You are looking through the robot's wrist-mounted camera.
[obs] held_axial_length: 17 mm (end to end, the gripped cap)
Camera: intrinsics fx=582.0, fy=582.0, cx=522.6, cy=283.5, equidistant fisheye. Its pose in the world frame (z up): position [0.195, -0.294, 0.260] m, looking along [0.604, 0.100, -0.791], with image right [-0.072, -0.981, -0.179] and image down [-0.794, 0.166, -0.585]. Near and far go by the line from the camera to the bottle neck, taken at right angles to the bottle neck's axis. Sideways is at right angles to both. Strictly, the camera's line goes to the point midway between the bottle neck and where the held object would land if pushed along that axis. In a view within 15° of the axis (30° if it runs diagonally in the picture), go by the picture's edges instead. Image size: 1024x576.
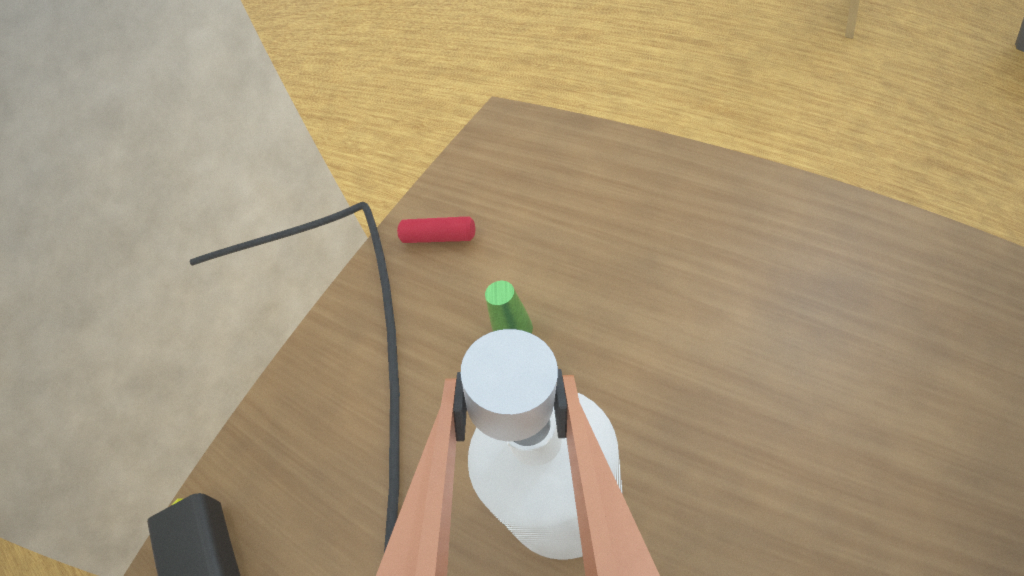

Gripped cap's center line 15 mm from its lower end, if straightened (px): (497, 375)
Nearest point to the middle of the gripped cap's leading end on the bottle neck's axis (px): (509, 384)
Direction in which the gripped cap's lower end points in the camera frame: [-0.01, 0.60, 0.80]

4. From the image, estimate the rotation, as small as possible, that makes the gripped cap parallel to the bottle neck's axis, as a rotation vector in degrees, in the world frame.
[-11, 0, 0]
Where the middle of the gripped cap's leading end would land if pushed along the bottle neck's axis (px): (528, 439)

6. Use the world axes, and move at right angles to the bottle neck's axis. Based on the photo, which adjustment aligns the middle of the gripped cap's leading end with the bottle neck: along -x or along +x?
+x
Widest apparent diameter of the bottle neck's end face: 55 px
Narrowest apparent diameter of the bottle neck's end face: 49 px

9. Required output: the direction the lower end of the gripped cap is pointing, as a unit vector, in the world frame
[0.01, 0.19, -0.98]

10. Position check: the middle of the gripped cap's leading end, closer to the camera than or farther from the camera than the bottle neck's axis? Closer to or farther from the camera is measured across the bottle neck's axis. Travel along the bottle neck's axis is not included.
Closer
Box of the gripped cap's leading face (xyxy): [466, 363, 553, 441]
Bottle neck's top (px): (528, 425)
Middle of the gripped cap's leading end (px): (510, 401)
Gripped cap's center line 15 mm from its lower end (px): (509, 374)
